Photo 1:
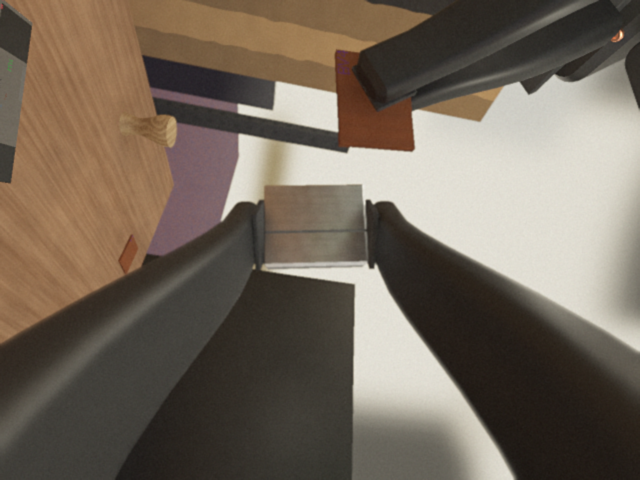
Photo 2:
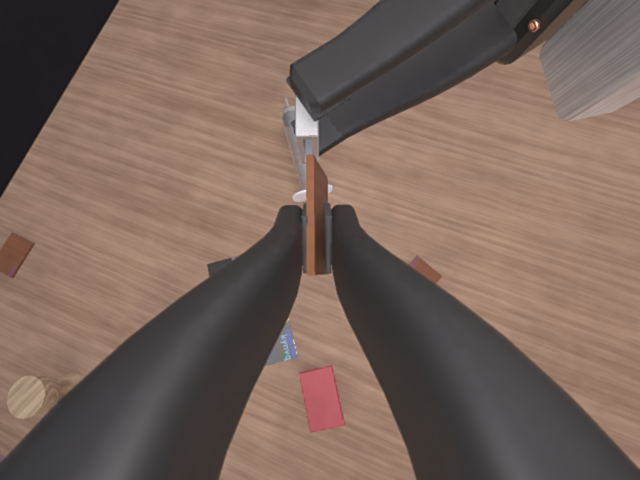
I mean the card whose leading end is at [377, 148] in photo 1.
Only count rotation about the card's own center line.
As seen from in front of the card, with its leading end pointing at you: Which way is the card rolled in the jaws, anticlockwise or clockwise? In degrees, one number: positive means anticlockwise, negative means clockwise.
-10
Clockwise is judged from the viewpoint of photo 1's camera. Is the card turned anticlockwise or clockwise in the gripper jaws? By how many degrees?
Clockwise, 10°
